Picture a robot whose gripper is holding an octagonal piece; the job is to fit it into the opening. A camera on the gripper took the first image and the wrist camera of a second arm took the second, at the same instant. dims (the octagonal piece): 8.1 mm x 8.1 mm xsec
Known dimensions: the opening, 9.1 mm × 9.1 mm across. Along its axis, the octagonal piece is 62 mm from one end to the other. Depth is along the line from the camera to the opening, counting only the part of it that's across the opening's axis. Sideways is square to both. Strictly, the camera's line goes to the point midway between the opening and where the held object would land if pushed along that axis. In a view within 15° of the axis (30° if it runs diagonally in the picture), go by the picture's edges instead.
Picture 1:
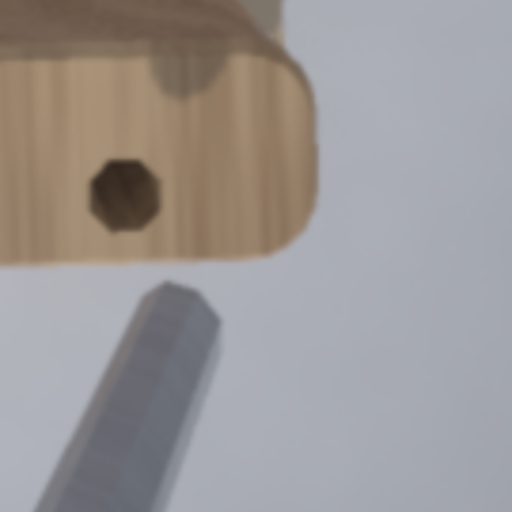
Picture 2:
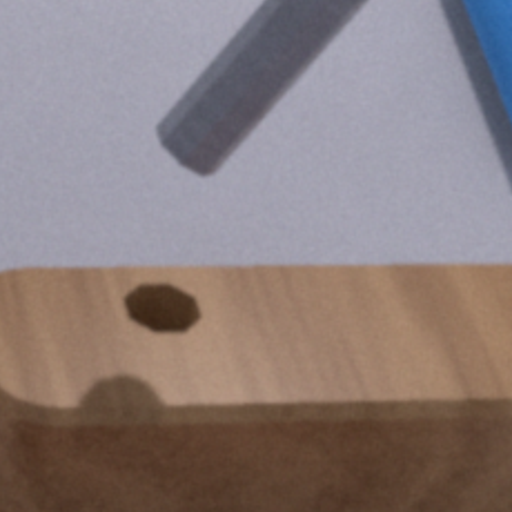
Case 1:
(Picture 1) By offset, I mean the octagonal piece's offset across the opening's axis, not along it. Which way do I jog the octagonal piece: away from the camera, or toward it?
toward
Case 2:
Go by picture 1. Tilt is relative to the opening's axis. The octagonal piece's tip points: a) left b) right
b
